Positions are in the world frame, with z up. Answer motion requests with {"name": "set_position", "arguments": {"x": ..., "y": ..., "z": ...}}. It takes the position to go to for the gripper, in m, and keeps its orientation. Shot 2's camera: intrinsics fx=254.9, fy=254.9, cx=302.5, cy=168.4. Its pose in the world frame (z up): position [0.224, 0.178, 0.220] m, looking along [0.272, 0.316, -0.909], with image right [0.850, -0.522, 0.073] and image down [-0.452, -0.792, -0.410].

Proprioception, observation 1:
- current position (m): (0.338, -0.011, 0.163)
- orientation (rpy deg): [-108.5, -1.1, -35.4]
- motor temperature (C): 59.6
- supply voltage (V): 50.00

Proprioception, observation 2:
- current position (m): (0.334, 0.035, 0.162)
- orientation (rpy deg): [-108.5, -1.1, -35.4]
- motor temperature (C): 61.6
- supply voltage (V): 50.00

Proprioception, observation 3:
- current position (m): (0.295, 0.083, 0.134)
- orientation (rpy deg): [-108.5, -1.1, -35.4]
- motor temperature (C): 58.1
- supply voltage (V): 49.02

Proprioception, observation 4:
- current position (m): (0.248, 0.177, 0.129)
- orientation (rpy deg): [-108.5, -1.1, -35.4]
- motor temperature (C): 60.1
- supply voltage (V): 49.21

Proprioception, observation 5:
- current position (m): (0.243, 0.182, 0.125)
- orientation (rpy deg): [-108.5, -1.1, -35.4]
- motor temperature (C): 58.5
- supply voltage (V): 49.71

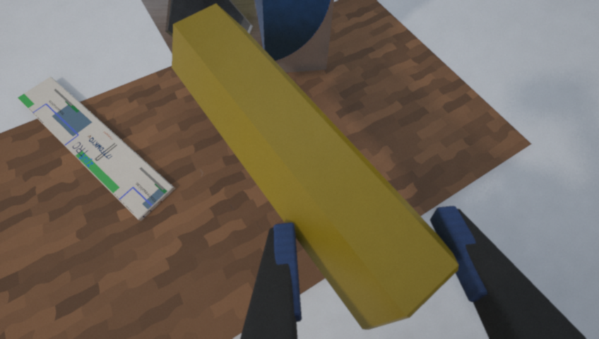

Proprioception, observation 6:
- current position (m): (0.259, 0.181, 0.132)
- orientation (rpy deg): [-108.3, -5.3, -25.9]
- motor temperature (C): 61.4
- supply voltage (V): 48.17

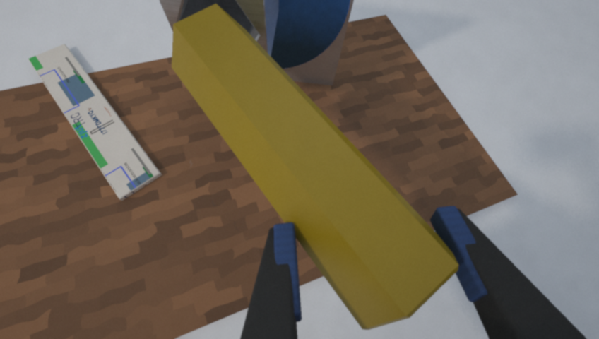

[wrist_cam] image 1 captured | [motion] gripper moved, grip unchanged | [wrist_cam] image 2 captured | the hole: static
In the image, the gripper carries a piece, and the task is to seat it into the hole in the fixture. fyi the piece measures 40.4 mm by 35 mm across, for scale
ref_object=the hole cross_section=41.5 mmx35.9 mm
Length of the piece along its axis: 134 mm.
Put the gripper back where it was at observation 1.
{"name": "set_position", "arguments": {"x": 0.338, "y": -0.011, "z": 0.163}}
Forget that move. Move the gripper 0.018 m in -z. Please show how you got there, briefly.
Now at (0.259, 0.181, 0.132)
Move by (0.000, 0.000, -0.018)
x: 0.259 + 0.000 = 0.259
y: 0.181 + 0.000 = 0.181
z: 0.132 - 0.018 = 0.114
Answer: {"name": "set_position", "arguments": {"x": 0.259, "y": 0.181, "z": 0.114}}
